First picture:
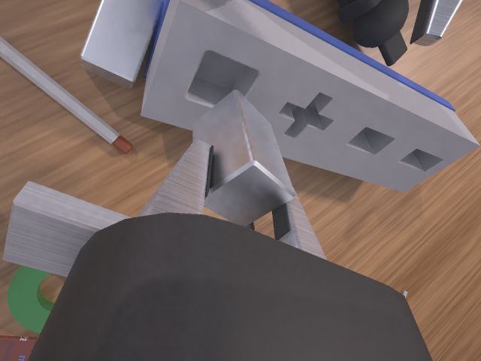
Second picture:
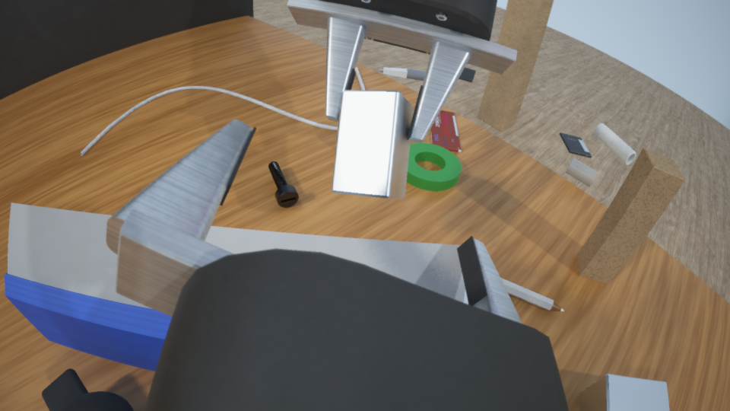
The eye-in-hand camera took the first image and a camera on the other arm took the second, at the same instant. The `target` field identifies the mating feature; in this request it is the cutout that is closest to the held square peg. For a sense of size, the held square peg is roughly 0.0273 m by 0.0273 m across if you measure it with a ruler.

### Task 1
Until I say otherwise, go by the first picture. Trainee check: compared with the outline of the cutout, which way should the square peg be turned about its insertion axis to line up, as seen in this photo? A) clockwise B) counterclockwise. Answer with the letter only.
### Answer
B
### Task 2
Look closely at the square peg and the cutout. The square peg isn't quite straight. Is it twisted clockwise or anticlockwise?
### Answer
clockwise
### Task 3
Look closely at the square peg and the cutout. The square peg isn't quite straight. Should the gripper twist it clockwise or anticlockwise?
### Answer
anticlockwise
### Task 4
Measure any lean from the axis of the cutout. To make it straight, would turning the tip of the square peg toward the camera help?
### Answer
Yes
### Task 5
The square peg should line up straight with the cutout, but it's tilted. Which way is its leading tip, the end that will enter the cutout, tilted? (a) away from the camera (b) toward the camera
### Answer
a
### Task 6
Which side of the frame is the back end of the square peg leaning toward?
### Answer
Right
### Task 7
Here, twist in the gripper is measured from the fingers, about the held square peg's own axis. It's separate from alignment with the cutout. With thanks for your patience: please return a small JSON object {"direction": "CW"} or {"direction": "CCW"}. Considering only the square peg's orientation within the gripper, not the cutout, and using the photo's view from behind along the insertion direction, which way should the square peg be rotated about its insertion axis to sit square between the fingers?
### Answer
{"direction": "CCW"}
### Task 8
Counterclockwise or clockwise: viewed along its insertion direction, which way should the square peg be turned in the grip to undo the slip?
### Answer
It should be turned counterclockwise in the grip.
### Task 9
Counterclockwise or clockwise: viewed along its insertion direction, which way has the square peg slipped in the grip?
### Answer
It has slipped clockwise in the grip.
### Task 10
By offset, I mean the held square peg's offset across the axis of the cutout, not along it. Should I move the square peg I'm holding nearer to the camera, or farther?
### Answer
I should move it nearer.
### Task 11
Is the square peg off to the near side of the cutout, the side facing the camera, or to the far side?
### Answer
far
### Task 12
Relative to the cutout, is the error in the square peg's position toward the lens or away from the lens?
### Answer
Away from the lens
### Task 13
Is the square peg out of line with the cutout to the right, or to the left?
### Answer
right
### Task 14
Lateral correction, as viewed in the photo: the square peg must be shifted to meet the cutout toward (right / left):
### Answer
Left
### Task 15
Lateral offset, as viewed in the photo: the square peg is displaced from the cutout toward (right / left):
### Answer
Right
